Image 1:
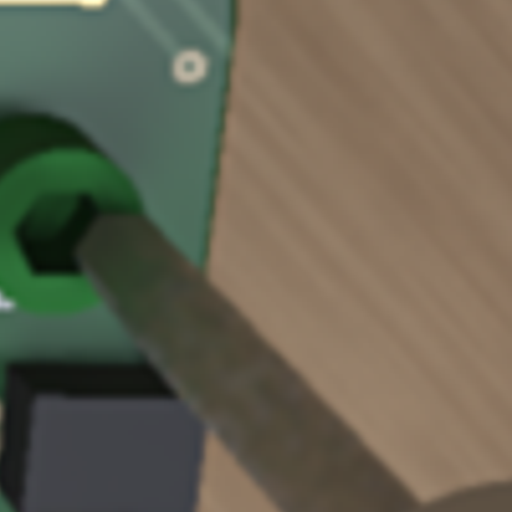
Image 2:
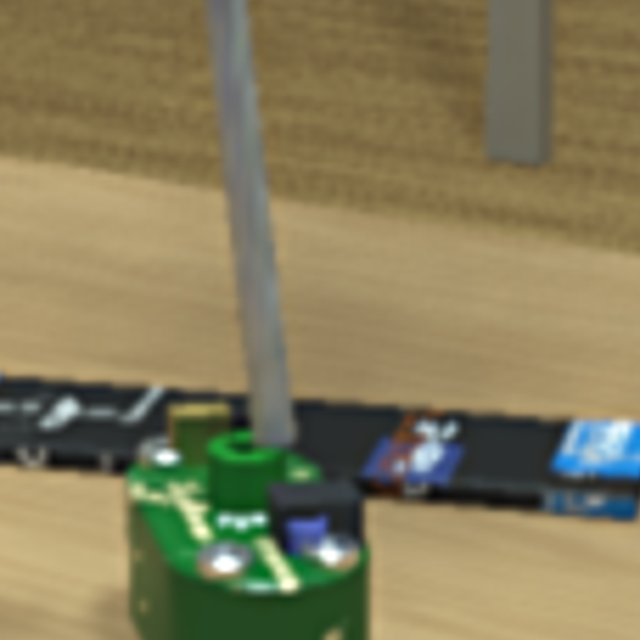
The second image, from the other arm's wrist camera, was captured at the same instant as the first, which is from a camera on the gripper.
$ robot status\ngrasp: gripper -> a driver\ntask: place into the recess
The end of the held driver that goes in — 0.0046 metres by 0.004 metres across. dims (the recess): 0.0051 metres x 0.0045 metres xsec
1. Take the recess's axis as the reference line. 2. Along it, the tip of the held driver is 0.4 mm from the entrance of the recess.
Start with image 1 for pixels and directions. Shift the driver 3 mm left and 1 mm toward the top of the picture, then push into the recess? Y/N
No. Swing the driver's tail end 4° right and 4° toward the bottom of the picture, pivoting on its tip. Then make that move, and push it straight in.
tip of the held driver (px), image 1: (119, 252)
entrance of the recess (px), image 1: (61, 233)
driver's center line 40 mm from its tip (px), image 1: (325, 480)
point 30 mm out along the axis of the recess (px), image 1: (249, 444)
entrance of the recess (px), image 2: (246, 446)
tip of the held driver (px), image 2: (274, 443)
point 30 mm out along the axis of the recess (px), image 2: (242, 184)
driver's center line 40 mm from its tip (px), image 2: (234, 89)
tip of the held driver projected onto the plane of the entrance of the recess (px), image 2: (274, 447)
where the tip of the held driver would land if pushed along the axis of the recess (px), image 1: (117, 250)
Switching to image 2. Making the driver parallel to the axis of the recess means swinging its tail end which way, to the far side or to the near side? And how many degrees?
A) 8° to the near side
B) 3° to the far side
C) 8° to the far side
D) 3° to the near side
D
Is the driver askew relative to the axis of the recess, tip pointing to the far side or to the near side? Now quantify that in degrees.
near side, 3°
